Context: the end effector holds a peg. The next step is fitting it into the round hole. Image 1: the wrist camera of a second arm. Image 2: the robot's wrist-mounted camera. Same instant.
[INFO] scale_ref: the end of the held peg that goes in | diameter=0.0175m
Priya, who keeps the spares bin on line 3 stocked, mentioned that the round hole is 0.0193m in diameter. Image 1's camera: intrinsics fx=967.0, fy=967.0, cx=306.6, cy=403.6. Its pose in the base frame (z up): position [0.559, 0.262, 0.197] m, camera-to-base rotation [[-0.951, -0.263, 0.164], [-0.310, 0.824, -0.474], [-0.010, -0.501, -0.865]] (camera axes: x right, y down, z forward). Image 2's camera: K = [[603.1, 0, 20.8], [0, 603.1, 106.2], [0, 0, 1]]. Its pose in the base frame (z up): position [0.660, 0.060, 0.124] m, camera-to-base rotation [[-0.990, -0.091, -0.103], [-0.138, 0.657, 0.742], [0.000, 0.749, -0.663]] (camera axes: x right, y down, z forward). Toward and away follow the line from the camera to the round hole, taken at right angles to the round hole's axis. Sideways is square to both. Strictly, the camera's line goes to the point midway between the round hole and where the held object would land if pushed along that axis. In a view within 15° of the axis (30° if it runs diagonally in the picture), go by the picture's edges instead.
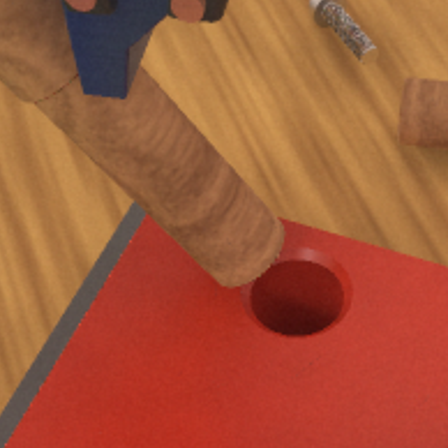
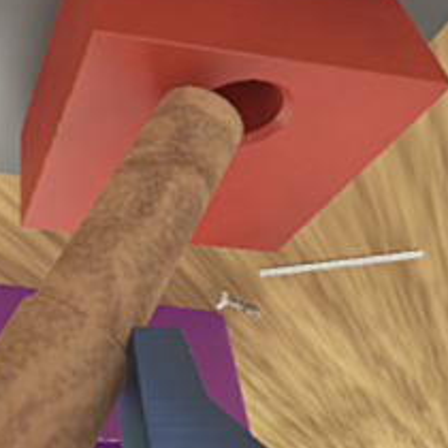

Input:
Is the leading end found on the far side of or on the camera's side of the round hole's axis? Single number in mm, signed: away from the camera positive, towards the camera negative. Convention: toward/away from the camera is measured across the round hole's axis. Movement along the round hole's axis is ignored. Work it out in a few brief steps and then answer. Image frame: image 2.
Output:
Image 2: leading end at (201, 117), round hole at (239, 115)
Image 1: leading end at (251, 254), round hole at (296, 291)
Let g be the gap along the axis, d the offset away from image 2's camera, and s the offset to the right in image 2
s ≈ -7.5 mm
In image 2 it looks -1.7 mm out along the axis: 0.79 g + 0.61 d + 0.02 s = -1.7
In image 1 it looks 7.9 mm out along the axis: 0.6 g - 0.79 d + 0.16 s = 7.9
Solving: g = 4.4 mm, d = -8.2 mm
Answer: -8.2

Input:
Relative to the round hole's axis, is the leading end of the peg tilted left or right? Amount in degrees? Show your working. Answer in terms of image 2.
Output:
Leading end at (201, 117)
50 mm back along its center line: (85, 317)
If it were straight, that would be at (266, 368)
The difference has a component of 159.2 px left
At about 6.42 px/mm, that's 159.2 / 6.42 = 24.8 mm
Its rear end leans asin(24.8 / 50) = 30° that way, so its leading end points right
Answer: 30° right
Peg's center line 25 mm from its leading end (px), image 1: (172, 172)
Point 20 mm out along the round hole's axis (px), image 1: (294, 226)
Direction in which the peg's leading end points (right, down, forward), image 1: [0.54, 0.50, 0.68]
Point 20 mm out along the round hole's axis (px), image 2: (264, 193)
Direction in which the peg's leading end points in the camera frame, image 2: [0.54, -0.63, 0.56]
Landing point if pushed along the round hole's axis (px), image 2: (197, 101)
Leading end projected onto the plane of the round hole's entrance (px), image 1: (252, 267)

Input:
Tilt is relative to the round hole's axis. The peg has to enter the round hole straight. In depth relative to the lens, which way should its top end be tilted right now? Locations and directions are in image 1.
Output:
Toward the lens

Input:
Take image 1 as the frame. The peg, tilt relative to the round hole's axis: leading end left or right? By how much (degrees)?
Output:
32° right

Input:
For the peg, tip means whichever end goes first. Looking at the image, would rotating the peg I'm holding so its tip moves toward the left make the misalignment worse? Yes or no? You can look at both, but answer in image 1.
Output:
No
